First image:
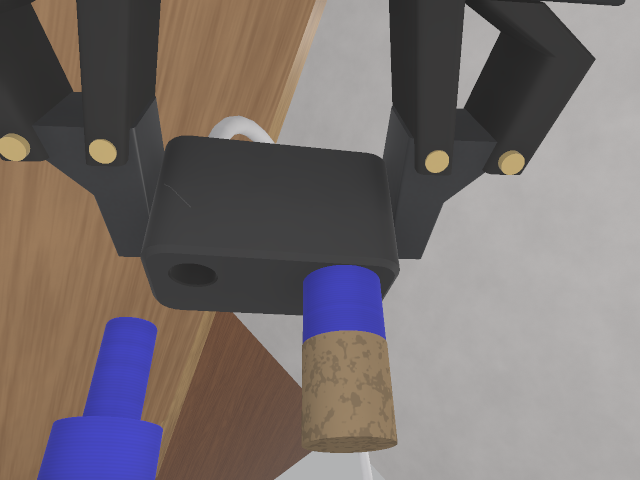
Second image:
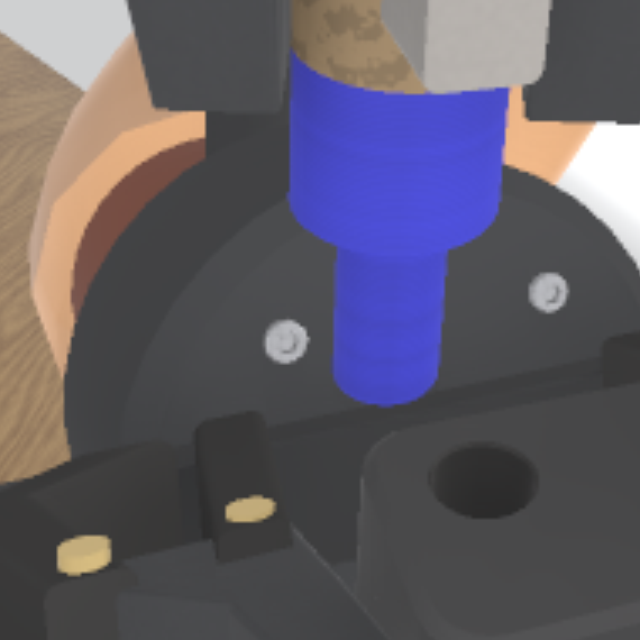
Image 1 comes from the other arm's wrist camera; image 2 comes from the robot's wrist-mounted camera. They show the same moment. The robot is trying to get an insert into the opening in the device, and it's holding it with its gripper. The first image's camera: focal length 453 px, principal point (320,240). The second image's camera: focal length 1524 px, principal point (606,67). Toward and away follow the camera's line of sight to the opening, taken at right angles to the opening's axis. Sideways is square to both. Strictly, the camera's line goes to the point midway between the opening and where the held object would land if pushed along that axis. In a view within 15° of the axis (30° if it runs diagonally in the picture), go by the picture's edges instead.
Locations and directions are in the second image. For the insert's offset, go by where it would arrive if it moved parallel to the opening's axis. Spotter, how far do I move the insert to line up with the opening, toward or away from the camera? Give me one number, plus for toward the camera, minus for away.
-1.2 mm
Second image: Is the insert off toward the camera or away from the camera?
toward the camera
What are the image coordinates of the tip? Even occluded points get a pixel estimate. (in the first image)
(132,326)
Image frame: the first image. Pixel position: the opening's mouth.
(193,275)
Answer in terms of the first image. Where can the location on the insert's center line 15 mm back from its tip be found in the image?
(112,416)
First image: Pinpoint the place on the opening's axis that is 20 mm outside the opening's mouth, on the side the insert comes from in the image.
(177,378)
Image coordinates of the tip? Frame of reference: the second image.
(385,372)
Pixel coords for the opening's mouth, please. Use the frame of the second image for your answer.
(484,478)
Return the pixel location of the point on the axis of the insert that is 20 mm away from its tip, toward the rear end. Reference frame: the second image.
(397,158)
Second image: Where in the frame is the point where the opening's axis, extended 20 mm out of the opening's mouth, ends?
(502,285)
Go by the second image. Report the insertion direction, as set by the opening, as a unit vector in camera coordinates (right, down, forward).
[-0.11, 0.89, 0.45]
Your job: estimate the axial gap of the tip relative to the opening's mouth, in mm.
11.7
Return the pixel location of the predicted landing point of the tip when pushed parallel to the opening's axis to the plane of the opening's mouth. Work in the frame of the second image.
(379,483)
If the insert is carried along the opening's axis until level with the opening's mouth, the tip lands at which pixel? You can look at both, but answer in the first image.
(145,268)
